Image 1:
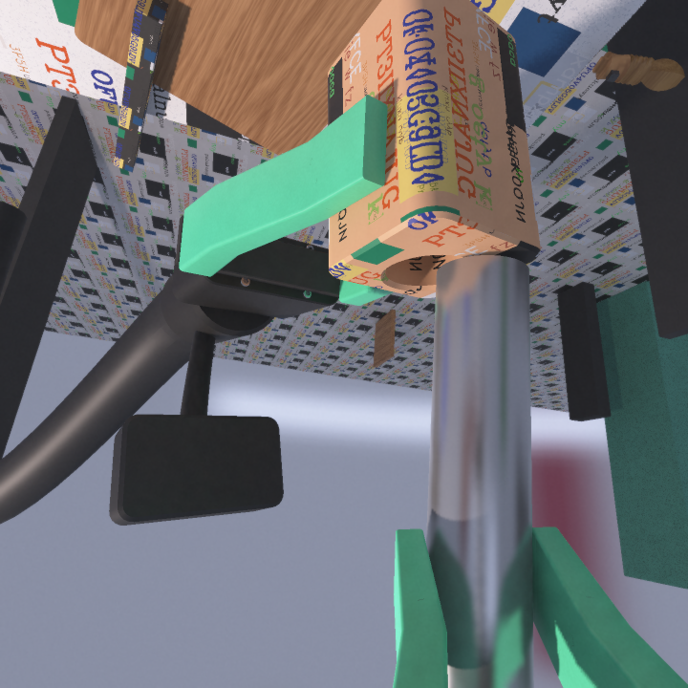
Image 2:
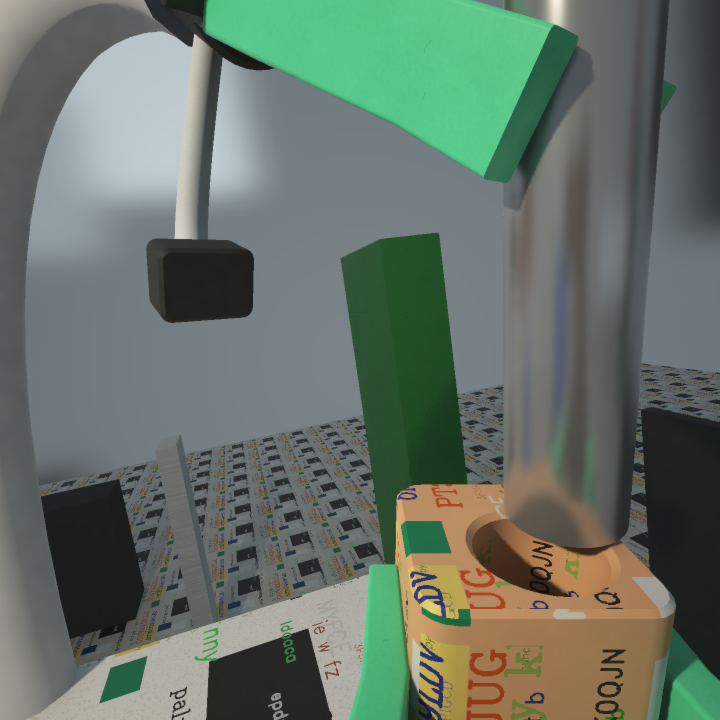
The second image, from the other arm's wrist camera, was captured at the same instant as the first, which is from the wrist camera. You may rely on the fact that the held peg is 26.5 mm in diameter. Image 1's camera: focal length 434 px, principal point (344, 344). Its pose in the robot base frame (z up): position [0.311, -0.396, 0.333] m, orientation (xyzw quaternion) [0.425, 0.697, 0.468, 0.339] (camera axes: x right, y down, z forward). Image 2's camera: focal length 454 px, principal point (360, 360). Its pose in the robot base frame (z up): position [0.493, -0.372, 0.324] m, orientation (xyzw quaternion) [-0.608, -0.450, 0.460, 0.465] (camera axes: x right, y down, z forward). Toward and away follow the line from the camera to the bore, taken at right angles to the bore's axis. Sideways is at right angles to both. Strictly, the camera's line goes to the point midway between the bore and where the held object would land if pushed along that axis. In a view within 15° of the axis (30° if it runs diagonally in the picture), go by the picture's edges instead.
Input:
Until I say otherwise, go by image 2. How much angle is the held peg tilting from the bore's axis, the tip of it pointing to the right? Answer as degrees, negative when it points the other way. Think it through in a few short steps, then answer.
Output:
Tip at (563, 510)
50 mm back along its center line: (570, 296)
If it were straight, that would be at (583, 294)
The difference has a component of 13.0 px to the left
At about 5.3 px/mm, that's 13.0 / 5.3 = 2.5 mm
Its rear end leans asin(2.5 / 50) = 3° that way, so its tip points to the right
Final answer: 3
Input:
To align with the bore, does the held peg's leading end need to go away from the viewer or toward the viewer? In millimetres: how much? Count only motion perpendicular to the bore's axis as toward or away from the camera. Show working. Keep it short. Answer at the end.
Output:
Image 2: tip at (563, 510), bore at (538, 546)
Image 1: tip at (481, 273), bore at (428, 275)
Let g be the gap along the axis, d the offset away from image 2's camera, and s the offset to the right in image 2
s ≈ 4.2 mm
In image 2 it looks 8.9 mm out along the axis: 0.85 g + 0.52 d - 0.01 s = 8.9
In image 1 it looks 15.4 mm across the axis (right is positive): 0.95 d + 0.32 s = 15.4
Solving: g = 1.5 mm, d = 14.8 mm
Final answer: toward, 14.8 mm
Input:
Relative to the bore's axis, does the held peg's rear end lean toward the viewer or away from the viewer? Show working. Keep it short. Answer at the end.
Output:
If it were straight, the held peg would be seen about 63° from end-on
It's seen about 58° from end-on
Its rear end leans 63 - 58 = 5° toward the viewer, so its tip points away from the viewer
Final answer: toward
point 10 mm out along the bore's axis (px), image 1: (430, 305)
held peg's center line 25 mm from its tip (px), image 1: (480, 355)
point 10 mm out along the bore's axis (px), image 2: (542, 502)
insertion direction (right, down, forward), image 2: [0.00, 0.98, 0.20]
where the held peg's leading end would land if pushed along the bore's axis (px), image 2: (562, 516)
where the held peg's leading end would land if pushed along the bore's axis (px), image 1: (481, 269)
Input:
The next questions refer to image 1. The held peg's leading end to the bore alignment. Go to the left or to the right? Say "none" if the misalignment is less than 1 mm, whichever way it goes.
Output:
left
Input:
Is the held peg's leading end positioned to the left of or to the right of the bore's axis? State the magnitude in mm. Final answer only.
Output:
right, 15.4 mm
